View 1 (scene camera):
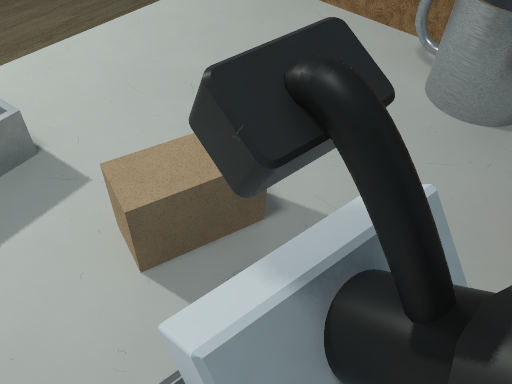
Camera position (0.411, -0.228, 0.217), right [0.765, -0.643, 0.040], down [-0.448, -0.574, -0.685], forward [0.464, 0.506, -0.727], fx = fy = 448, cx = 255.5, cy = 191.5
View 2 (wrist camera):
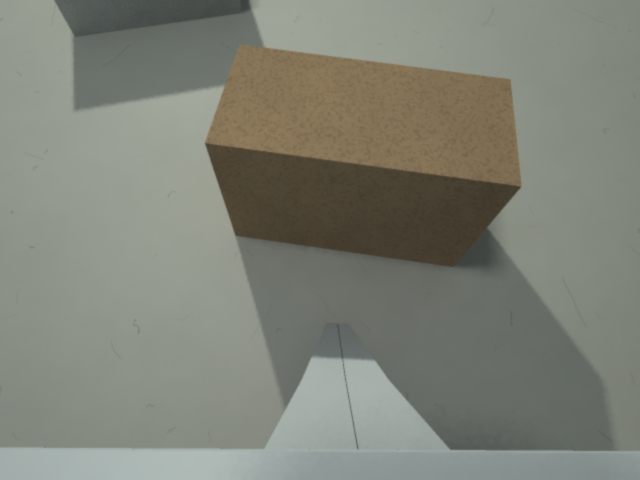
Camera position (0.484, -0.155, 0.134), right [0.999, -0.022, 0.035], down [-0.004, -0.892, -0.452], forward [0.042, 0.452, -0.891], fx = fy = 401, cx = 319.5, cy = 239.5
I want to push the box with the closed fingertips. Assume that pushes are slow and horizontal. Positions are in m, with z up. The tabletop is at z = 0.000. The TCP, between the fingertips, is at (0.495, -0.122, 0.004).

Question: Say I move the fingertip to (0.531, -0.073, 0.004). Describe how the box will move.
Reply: It slides, and turns counterclockwise by about 30° (seen from above).

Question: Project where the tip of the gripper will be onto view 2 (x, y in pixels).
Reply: (426, 202)

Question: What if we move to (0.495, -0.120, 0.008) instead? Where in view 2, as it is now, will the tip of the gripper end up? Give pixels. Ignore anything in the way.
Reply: (337, 320)
